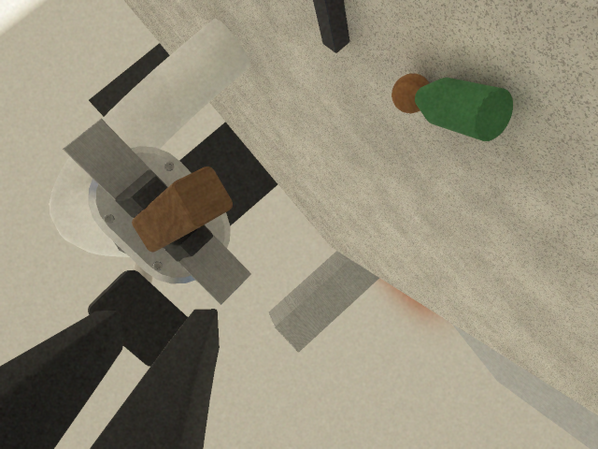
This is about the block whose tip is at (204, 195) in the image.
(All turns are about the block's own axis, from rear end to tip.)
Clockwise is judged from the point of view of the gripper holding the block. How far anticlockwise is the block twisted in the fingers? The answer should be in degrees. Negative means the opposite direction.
14

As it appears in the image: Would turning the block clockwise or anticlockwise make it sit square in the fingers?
anticlockwise

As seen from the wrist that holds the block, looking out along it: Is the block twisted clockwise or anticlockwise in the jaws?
anticlockwise
